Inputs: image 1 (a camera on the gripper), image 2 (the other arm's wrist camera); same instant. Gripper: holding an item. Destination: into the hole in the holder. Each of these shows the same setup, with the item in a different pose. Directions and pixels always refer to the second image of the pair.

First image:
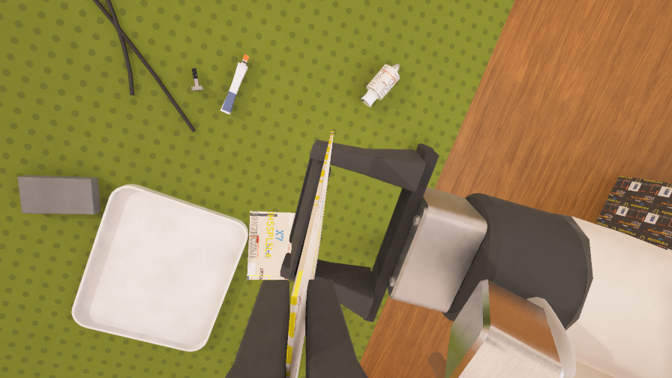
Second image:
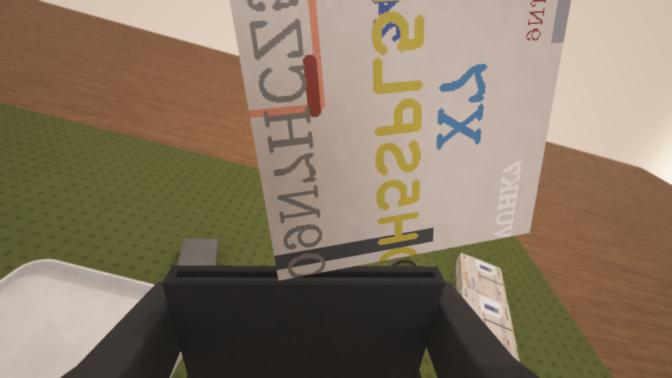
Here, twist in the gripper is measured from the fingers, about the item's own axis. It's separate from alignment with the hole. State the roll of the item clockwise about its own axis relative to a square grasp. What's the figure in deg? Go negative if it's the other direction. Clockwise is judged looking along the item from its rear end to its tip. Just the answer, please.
+3
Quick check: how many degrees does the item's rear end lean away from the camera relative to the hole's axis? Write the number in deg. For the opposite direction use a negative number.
+6
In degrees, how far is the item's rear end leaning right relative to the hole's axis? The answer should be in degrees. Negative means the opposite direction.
-8

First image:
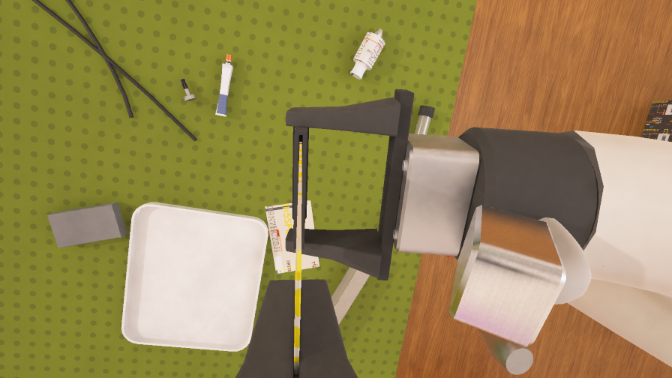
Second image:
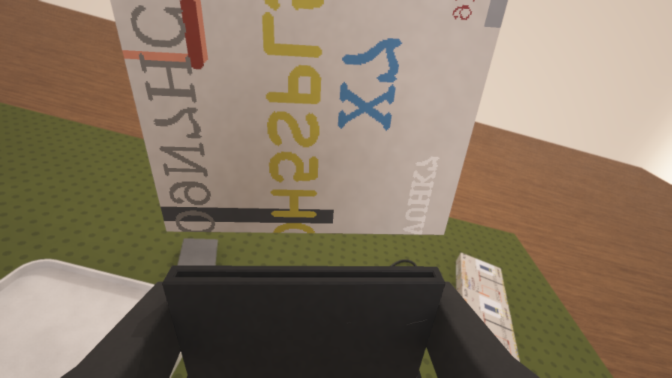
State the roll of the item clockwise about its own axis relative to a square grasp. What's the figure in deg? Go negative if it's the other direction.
0
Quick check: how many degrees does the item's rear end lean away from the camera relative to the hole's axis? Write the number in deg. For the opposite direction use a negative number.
0
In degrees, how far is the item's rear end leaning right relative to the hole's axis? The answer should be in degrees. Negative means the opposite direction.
0
